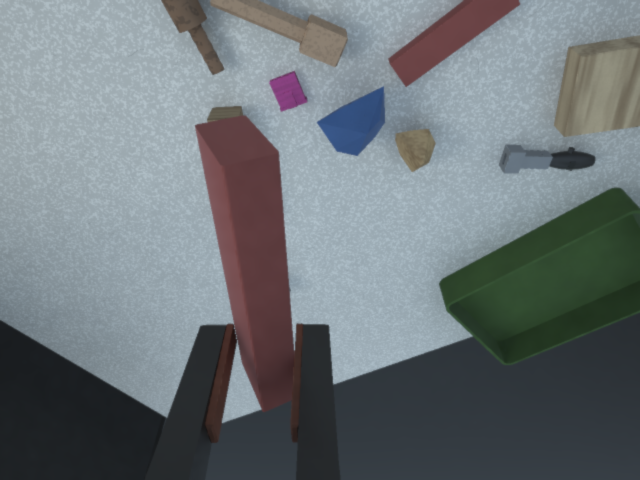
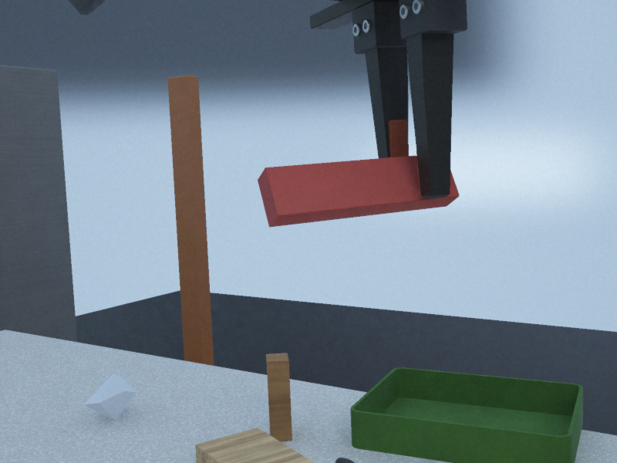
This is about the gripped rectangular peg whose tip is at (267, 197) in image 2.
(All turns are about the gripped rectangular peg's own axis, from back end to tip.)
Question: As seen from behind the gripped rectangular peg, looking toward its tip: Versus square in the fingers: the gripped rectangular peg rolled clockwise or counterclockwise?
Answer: Clockwise
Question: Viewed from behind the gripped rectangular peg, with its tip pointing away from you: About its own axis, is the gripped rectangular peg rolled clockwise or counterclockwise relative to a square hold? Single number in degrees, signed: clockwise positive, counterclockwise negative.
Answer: +26
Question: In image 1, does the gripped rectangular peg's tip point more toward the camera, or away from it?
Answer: Toward
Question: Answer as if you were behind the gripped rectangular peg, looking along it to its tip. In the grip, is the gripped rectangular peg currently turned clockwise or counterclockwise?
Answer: Clockwise
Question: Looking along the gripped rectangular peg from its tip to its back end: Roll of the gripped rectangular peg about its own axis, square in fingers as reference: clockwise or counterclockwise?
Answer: Counterclockwise
